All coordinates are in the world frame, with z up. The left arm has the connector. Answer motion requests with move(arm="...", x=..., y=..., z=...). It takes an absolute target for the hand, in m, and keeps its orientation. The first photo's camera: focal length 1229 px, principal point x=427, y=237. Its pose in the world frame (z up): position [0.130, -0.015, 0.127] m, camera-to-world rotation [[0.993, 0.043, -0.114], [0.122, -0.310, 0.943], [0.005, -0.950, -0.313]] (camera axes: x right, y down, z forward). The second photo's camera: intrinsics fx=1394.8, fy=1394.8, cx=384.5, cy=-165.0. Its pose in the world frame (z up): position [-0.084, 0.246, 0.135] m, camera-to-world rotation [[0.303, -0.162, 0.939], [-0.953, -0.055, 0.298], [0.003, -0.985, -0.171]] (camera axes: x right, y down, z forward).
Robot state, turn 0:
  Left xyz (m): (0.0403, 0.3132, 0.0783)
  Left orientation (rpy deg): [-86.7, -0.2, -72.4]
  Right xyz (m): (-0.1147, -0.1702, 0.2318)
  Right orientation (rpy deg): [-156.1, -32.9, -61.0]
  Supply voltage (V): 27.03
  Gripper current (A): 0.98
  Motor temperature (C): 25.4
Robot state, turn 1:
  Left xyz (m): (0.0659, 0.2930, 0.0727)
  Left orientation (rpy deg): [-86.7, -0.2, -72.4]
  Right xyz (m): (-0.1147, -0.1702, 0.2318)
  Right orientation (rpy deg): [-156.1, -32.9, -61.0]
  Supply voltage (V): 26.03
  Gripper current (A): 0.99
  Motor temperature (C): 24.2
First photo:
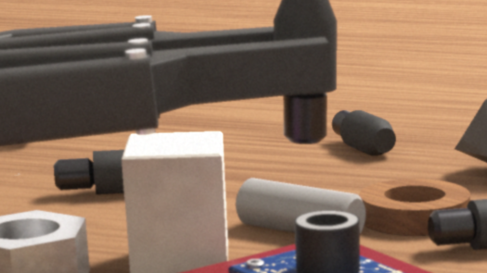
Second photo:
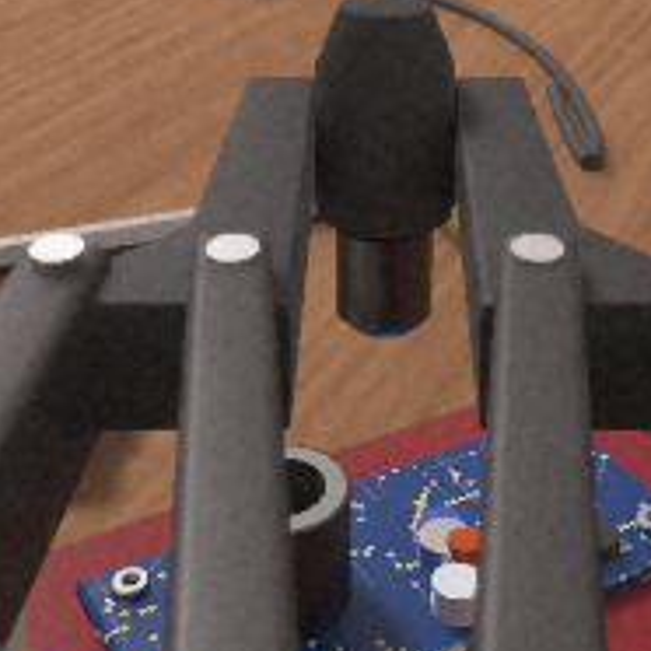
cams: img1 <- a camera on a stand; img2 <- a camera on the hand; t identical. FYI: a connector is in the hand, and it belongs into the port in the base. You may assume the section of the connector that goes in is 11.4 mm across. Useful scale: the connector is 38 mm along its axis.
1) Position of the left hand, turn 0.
(0.0403, 0.3132, 0.0783)
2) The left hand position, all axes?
(0.0659, 0.2930, 0.0727)
